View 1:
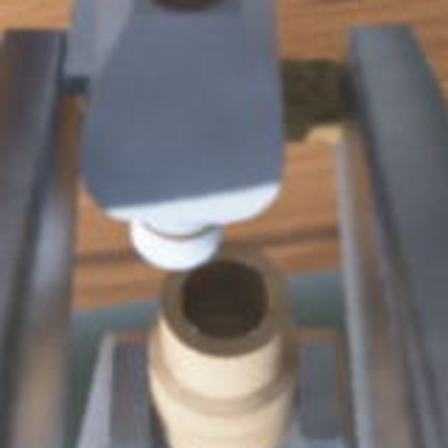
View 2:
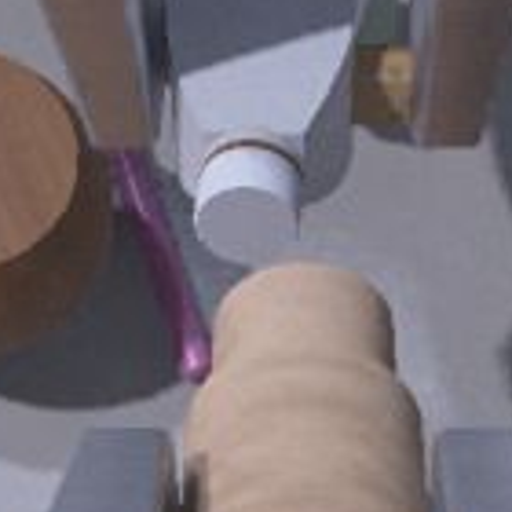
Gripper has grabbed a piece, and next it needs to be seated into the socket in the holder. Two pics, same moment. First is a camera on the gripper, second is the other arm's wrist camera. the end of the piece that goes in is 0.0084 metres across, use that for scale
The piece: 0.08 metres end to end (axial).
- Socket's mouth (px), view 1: [224, 297]
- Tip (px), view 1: [177, 230]
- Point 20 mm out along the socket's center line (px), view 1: [225, 182]
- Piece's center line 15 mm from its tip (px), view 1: [181, 132]
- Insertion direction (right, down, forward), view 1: [0.01, 0.72, 0.69]
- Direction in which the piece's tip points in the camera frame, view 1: [-0.04, 0.72, 0.69]
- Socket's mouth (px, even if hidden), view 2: [304, 330]
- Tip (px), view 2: [246, 226]
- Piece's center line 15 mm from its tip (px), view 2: [259, 114]
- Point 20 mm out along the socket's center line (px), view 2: [304, 162]
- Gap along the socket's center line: 12.0 mm
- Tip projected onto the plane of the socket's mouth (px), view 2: [242, 332]
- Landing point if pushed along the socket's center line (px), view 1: [180, 296]
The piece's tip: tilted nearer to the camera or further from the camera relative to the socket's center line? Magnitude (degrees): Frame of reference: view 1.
0.2° nearer
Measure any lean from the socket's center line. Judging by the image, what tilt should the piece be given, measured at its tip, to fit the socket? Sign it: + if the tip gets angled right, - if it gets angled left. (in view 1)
2.6°
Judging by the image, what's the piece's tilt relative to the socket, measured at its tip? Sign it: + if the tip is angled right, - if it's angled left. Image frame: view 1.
-2.6°
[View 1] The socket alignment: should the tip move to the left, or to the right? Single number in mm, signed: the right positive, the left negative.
+4.5
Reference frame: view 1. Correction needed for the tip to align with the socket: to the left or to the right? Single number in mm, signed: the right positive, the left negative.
+4.5
